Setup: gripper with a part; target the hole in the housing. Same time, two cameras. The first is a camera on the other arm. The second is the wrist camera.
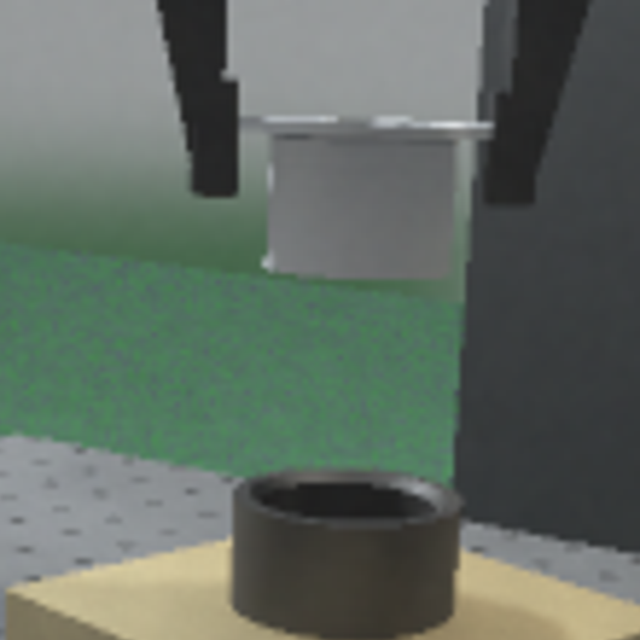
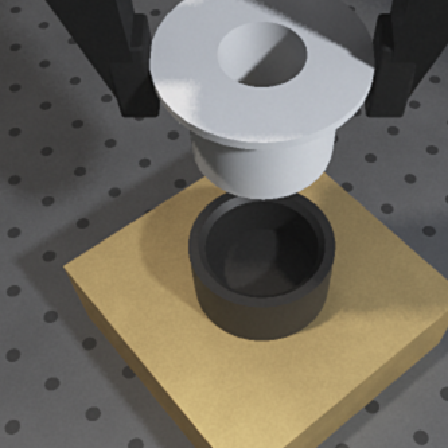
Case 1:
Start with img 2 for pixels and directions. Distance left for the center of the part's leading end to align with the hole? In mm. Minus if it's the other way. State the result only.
0.1
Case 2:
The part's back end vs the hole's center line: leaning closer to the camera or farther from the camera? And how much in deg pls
Closer, 3 degrees
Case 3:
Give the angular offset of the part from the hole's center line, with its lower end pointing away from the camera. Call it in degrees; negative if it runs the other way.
3
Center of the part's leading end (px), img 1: (357, 270)
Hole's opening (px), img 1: (347, 495)
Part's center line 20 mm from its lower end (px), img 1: (363, 150)
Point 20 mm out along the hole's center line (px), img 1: (352, 385)
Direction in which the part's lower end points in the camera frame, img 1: [-0.04, 0.95, 0.31]
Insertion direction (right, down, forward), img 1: [-0.04, 0.93, 0.36]
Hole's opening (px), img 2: (261, 242)
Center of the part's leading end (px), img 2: (262, 141)
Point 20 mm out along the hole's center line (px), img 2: (261, 197)
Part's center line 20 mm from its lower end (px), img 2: (262, 72)
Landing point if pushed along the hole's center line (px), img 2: (262, 242)
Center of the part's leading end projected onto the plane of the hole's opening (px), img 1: (347, 495)
